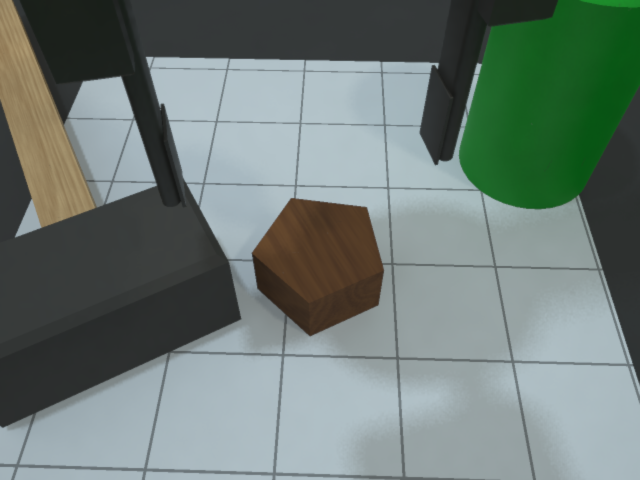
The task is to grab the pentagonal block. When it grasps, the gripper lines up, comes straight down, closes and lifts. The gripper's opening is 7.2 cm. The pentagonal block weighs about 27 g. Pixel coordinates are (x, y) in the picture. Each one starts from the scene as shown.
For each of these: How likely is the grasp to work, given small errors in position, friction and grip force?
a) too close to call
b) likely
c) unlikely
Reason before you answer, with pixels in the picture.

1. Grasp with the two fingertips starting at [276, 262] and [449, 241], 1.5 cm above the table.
Way in: a finger hits the pentagonal block at [276, 261].
Answer: c

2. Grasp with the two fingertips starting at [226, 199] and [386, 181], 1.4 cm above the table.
Way in: clear.
Between the pads: nothing. They close 0.7 cm to the side of it.
Answer: c

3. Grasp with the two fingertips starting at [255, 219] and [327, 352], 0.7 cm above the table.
Way in: clear.
The fingers overlap it by 1.9 cm from their tips.
Width at the pads: 4.2 cm
Once gripped, the pads press on it about 20° from head-on.
Weight: about 27 g
Center of mass: [320, 263], 1.5 cm horizontally from the middle of where it's gripped
The pads can hold that.
Answer: b

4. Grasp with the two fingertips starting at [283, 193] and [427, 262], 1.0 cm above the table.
Way in: clear.
The fingers overlap it by 1.6 cm from their tips.
They meet a corner or a slope.
That's too steep for friction to hold.
Answer: c

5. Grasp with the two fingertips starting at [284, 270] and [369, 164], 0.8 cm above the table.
Way in: a finger hits the pentagonal block at [296, 252].
Answer: c
